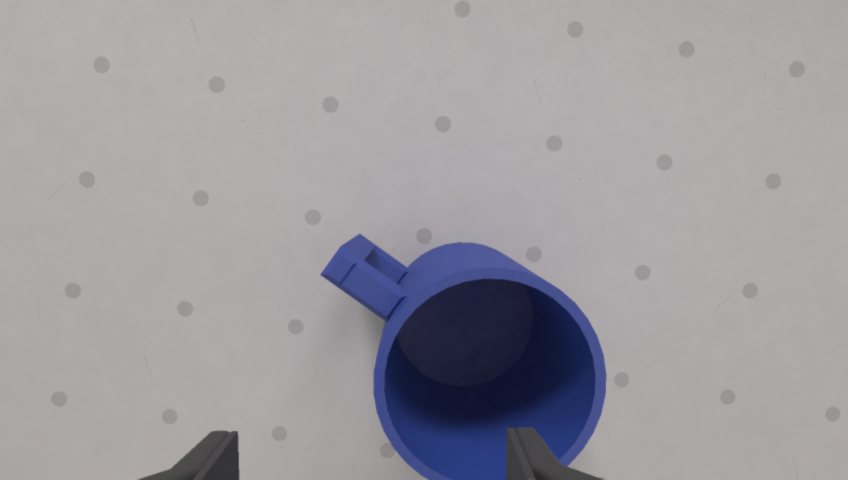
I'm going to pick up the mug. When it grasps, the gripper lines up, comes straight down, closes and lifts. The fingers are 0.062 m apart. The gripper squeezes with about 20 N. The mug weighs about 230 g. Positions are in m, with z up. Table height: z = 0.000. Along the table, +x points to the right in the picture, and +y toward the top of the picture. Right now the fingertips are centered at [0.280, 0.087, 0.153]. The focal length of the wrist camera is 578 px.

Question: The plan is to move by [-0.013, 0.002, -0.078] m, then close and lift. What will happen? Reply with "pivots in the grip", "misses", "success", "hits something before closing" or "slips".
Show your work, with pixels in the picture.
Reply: Open fingertips: [267, 356] and [436, 355]
Their height above the table: 0.075 m
Way in: clear.
The fingers overlap it by 0.028 m from their tips.
Width at the pads: 0.006 m
Once gripped, the pads press on it about 5° from head-on.
Weight: about 230 g
Center of mass: [459, 330], 0.030 m horizontally from the middle of where it's gripped
The pads can hold that.
Answer: success
